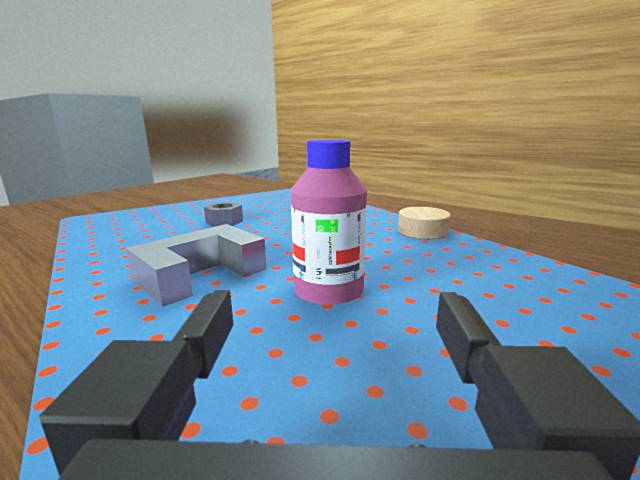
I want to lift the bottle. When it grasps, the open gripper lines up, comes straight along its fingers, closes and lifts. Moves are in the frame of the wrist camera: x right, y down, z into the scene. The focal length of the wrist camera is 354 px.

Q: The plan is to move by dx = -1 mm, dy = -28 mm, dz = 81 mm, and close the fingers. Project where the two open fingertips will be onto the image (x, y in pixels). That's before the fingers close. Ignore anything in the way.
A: (261, 240) and (393, 240)

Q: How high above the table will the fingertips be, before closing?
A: 45 mm

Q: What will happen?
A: A finger catches its edge, and pushes it aside.

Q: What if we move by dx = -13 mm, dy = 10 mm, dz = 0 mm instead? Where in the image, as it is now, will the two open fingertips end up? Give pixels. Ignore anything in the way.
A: (200, 332) and (404, 335)

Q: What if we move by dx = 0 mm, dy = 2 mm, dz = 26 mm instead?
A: (245, 302) and (419, 304)

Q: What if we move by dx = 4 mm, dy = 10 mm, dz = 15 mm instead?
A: (249, 323) and (436, 325)
